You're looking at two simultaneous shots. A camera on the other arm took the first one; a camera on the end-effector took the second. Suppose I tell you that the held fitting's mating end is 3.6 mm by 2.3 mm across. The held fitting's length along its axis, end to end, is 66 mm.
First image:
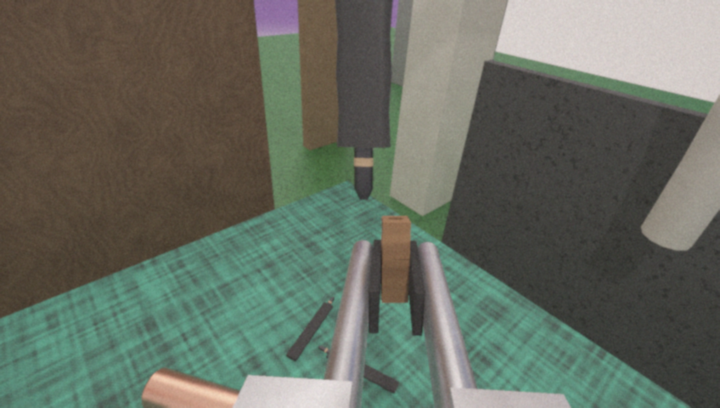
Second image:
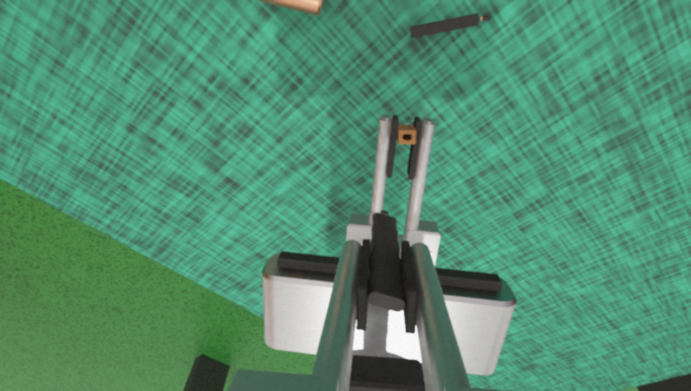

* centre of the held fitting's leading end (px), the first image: (363, 199)
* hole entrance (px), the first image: (395, 218)
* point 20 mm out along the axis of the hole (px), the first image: (397, 145)
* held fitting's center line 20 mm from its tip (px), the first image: (363, 88)
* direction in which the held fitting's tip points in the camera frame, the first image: [0.00, 0.98, 0.22]
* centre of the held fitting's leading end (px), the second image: (384, 211)
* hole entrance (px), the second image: (407, 137)
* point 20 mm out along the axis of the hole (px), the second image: (411, 144)
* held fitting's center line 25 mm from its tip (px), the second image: (384, 234)
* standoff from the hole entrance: 11.6 mm
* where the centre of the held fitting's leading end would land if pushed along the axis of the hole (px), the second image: (383, 202)
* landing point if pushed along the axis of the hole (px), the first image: (363, 257)

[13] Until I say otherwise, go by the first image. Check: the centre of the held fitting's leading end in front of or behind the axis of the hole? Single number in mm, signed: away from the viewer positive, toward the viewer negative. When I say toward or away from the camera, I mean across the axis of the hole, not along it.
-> -30.6

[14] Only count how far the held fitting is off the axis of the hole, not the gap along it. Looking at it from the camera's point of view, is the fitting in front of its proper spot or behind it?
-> front

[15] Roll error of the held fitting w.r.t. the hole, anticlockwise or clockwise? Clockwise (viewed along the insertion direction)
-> clockwise

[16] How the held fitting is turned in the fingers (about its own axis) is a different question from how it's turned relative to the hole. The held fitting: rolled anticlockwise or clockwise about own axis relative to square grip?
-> clockwise

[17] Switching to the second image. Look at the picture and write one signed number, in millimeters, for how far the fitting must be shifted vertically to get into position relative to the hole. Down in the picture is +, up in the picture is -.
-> -30.1 mm

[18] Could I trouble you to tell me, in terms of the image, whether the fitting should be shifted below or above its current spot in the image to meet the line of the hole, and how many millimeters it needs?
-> Above, 30.1 mm
